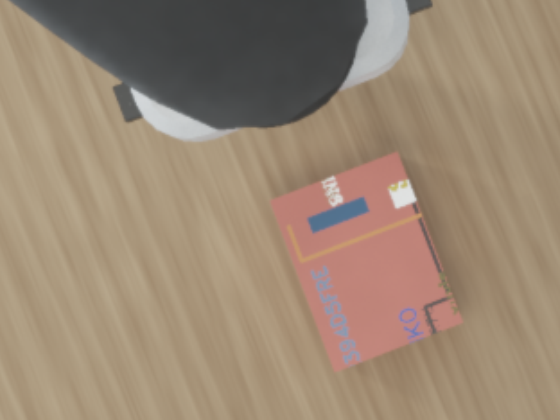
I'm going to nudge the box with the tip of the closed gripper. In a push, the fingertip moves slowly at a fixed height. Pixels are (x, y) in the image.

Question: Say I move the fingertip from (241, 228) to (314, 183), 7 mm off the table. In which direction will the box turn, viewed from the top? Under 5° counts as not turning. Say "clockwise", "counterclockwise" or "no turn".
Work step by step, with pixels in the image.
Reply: In the image, it goes mostly right.
The center of mass is at (367, 260).
The push's line passes above the center of mass.
Pushing right, above the center of mass, turns it clockwise.
Answer: clockwise
